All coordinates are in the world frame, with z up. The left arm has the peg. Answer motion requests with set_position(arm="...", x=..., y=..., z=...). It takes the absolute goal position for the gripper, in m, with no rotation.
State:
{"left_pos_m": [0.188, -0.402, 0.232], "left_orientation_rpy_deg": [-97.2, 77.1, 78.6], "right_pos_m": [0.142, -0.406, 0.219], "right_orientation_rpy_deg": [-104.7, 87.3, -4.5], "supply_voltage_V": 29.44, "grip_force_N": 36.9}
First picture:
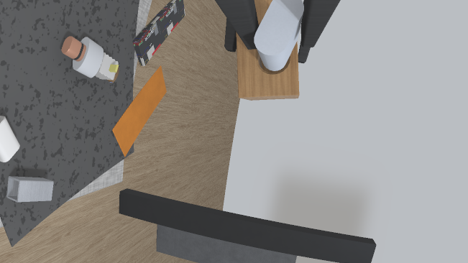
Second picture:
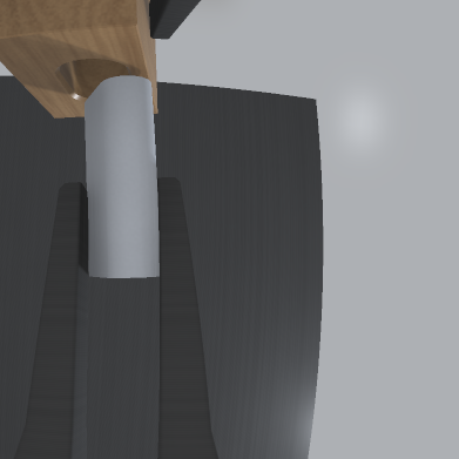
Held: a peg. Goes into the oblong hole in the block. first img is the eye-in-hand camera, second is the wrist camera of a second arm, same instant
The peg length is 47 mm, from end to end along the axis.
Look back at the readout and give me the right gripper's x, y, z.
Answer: [0.142, -0.406, 0.219]
